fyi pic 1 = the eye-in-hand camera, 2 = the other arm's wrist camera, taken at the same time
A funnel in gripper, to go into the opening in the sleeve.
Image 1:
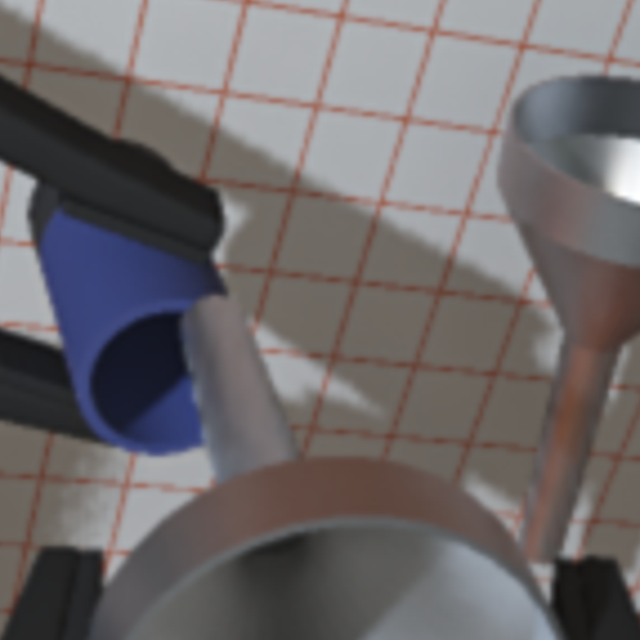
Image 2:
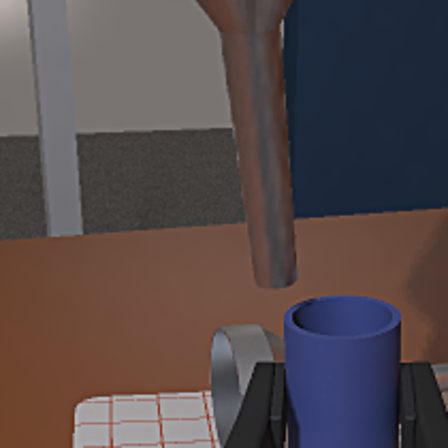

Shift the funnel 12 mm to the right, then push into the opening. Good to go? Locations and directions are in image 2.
Not yet. Tilt the funnel's back end 3° to the right and 5° further from the camera, pivoting on its tip. Then make that move, and push it straight in.
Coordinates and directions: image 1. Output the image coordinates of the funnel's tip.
(214,327)
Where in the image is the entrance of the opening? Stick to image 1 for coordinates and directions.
(166,379)
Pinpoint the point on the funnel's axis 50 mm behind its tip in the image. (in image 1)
(283,552)
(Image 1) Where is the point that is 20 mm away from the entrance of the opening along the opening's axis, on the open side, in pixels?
(199,471)
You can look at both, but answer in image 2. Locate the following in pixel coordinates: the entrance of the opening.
(342,316)
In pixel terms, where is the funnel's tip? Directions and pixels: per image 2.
(276,279)
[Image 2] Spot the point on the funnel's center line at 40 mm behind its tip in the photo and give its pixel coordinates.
(252,52)
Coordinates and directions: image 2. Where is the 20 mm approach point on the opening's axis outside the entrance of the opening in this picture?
(341,210)
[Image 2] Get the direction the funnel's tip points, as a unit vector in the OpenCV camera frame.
[0.06, 0.84, 0.54]
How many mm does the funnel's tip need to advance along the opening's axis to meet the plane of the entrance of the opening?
8 mm
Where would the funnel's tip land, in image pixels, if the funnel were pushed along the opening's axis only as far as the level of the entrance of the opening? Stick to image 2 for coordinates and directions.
(277,318)
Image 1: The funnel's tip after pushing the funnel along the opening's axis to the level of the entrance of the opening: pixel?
(201,295)
